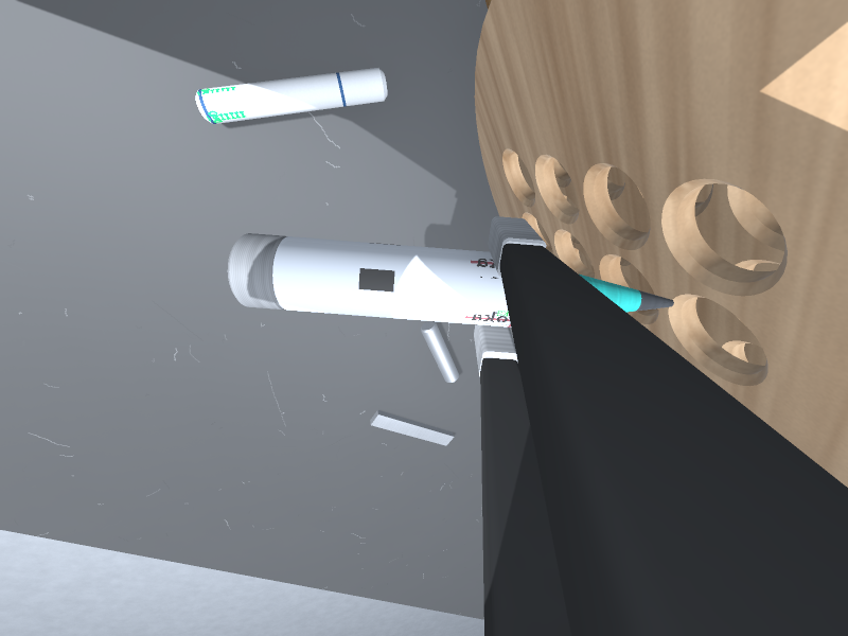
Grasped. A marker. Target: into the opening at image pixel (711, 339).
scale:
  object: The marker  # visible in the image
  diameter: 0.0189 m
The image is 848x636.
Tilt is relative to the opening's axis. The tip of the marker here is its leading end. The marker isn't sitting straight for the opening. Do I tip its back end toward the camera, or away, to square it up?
Away
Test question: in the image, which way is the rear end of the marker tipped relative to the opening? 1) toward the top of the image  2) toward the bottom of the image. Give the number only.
1
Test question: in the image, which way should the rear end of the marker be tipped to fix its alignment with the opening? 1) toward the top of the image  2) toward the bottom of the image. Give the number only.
2
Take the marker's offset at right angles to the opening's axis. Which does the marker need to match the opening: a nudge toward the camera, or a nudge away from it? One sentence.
It needs a nudge toward the camera.
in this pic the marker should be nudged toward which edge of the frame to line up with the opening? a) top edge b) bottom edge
b
